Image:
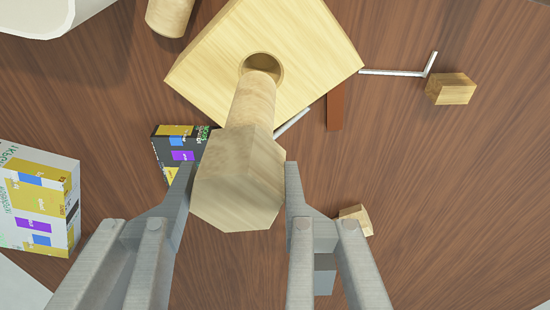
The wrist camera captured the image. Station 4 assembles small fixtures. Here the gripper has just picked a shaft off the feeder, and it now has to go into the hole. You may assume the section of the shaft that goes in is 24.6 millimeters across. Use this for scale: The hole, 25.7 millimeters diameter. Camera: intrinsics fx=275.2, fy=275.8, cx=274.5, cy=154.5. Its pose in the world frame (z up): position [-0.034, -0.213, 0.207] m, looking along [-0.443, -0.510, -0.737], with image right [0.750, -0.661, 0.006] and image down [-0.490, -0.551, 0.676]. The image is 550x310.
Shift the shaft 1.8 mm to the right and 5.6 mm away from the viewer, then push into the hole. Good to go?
No. That move goes the wrong way. Tilt the shaft's rear end 2.8 degrees to the right, pivoting on its tip. Move the shaft 1.8 mm to the right and 5.6 mm toward the viewer. Then push it straight in.
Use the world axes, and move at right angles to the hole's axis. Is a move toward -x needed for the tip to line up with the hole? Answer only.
no
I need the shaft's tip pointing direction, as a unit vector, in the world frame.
[0.02, -0.05, -1.00]
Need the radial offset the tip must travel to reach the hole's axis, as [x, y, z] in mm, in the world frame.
[5.4, 2.4, 0.0]
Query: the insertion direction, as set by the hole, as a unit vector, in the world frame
[0.00, 0.00, -1.00]
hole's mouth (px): x=261, y=73
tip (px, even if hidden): x=257, y=87
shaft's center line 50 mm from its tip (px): x=248, y=136
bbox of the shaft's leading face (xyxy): [240, 72, 273, 102]
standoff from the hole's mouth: 8.4 mm
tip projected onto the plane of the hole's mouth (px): x=257, y=81
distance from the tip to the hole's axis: 5.9 mm
